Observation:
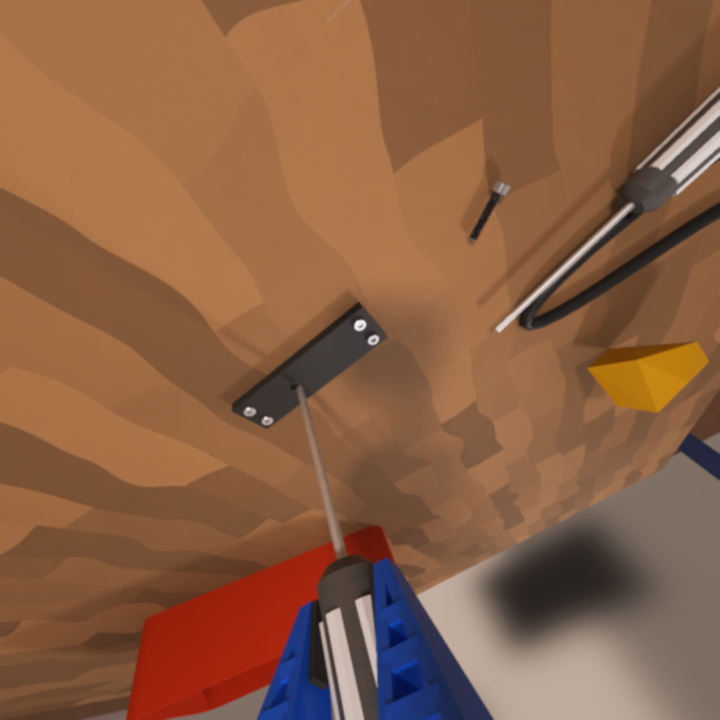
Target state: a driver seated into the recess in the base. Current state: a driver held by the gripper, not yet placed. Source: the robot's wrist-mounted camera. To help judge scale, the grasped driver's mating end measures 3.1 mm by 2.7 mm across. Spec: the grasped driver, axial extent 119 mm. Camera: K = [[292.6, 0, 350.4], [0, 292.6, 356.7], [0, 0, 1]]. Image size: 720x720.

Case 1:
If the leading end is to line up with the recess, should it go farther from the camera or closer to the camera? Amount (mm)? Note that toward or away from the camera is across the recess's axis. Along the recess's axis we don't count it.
2 mm farther
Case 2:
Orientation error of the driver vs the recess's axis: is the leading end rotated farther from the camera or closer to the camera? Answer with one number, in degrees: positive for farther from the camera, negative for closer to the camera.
0
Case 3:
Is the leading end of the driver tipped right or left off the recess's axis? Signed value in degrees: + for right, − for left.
-1
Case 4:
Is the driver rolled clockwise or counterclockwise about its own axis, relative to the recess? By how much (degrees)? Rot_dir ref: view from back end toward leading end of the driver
Unclear from this view: probably between 23° clockwise and 25° counterclockwise. A closer look or another angle would help.
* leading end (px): (299, 387)
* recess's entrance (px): (294, 387)
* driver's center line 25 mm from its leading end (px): (310, 432)
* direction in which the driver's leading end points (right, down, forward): [-0.30, -0.61, 0.73]
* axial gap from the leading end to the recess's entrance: 3 mm
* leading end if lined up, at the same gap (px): (295, 391)
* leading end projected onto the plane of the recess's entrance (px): (299, 384)
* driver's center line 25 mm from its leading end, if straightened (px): (310, 432)
